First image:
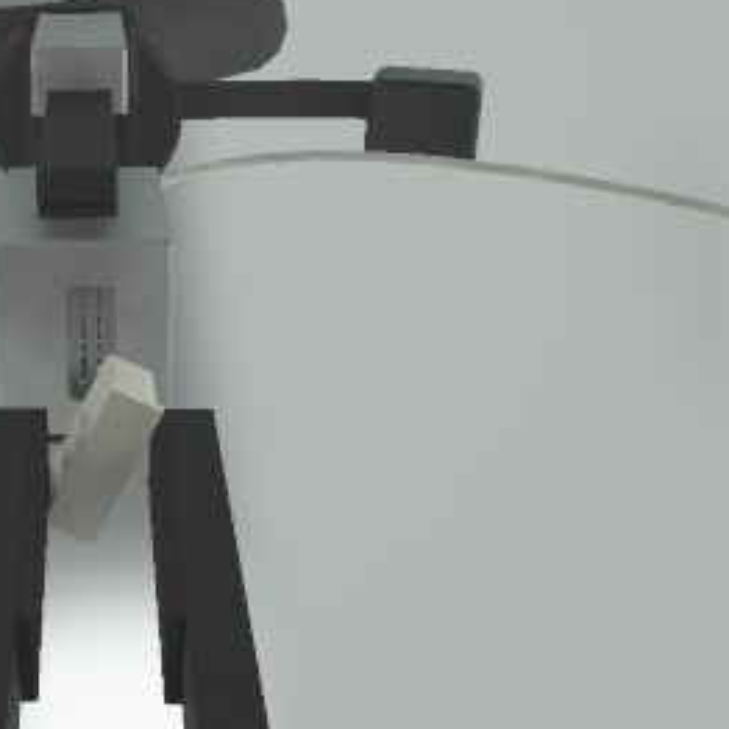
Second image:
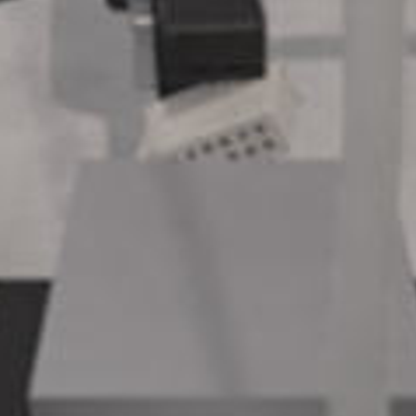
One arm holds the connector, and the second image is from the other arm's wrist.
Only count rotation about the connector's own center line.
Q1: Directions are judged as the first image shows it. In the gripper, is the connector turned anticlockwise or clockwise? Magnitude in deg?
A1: 26 degrees clockwise
